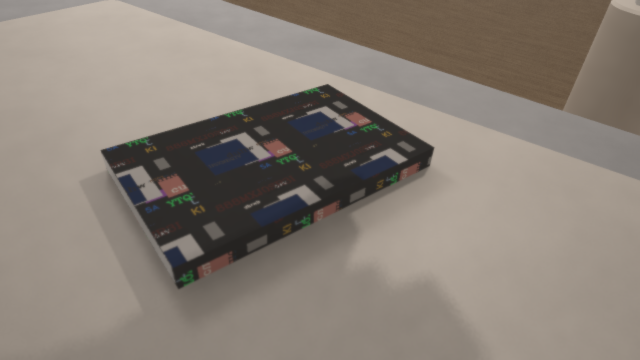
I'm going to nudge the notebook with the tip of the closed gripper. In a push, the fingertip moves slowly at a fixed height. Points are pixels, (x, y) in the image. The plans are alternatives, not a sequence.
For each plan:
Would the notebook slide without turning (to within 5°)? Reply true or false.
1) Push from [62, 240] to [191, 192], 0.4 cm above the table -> true
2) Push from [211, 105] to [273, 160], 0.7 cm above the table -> true
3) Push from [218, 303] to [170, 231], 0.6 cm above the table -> false
